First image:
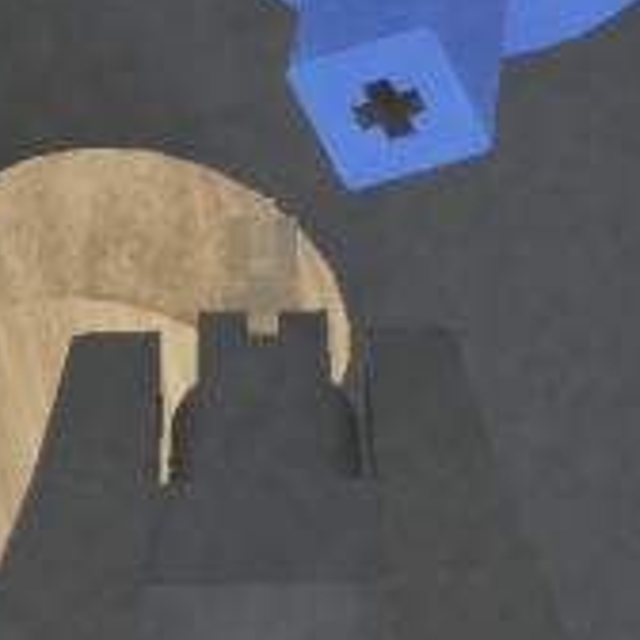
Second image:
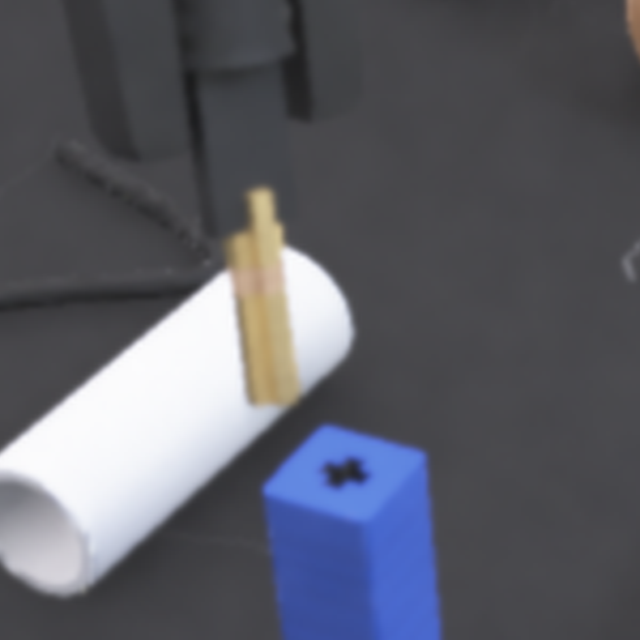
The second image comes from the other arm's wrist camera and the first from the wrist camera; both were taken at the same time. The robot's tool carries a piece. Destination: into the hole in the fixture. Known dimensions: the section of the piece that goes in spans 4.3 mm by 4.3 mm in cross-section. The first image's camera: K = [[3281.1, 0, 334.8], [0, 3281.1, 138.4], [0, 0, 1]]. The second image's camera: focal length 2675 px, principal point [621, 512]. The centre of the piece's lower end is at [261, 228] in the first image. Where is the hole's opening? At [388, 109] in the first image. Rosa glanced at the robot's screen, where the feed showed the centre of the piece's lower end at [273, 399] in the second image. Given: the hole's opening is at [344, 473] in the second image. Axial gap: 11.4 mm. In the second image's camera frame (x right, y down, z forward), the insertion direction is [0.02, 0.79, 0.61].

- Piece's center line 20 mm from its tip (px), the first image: [263, 373]
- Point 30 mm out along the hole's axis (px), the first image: [333, 420]
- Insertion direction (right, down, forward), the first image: [0.12, -0.59, 0.80]
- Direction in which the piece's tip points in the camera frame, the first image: [-0.03, -0.38, 0.93]
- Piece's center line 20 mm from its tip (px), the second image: [241, 153]
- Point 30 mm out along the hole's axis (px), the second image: [310, 160]
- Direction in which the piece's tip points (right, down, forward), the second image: [0.07, 0.93, 0.37]
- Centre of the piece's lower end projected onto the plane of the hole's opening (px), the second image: [288, 512]
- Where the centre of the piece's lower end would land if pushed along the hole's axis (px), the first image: [285, 119]
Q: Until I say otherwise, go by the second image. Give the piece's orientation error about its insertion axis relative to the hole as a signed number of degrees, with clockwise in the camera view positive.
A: 23°
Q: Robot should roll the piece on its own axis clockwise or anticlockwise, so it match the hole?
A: anticlockwise
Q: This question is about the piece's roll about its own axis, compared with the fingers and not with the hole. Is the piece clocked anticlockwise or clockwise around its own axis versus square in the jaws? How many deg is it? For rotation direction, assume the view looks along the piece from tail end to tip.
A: 0 degrees
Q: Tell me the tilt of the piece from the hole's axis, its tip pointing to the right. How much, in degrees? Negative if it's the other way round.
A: 0
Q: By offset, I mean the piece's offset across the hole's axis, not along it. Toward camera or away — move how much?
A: 5 mm away from the camera.
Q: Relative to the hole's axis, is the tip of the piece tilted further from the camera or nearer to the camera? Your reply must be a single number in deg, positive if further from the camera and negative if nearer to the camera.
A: -16
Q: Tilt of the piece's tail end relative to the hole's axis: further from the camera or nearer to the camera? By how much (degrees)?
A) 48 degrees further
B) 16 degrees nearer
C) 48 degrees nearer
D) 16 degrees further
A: D
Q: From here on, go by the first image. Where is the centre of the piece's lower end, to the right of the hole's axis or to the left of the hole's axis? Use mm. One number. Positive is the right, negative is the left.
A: -6
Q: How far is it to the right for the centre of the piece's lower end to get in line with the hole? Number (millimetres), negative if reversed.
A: 6
